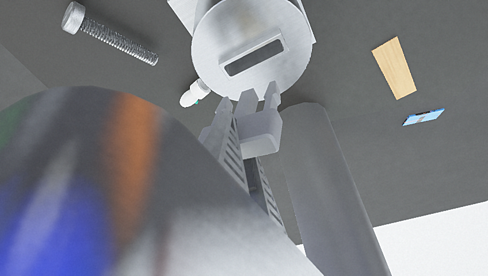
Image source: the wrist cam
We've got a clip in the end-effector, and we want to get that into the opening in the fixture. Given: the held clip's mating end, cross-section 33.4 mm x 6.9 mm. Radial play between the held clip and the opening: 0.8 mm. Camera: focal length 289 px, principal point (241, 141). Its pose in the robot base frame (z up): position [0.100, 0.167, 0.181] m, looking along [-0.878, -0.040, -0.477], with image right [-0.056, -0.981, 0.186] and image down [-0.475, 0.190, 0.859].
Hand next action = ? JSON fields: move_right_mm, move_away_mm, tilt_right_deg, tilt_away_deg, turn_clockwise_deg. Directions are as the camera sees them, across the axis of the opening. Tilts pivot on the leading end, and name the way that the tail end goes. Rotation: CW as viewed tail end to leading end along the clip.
{"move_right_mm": 4.5, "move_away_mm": -4.2, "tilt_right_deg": 13, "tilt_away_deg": 8, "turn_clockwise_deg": -2}
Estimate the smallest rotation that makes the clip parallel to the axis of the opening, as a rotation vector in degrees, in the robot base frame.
[13, -7, -3]
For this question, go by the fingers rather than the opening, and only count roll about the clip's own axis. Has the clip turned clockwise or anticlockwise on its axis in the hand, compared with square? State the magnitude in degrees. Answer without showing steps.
1° anticlockwise
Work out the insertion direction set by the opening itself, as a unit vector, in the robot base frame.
[-0.25, -0.11, -0.96]
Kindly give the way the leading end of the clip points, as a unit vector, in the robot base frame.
[-0.35, -0.34, -0.88]
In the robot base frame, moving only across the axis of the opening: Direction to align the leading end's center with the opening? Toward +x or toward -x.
+x
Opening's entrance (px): (253, 58)
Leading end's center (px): (250, 94)
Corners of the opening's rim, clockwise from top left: (222, 66), (279, 37), (285, 50), (230, 77)
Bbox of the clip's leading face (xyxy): [222, 80, 280, 108]
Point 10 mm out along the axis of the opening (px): (255, 68)
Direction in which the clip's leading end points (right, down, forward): [0.19, -0.65, 0.73]
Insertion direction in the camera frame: [-0.06, -0.73, 0.68]
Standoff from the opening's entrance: 26 mm
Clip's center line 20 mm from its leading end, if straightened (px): (254, 121)
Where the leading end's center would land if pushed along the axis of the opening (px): (246, 66)
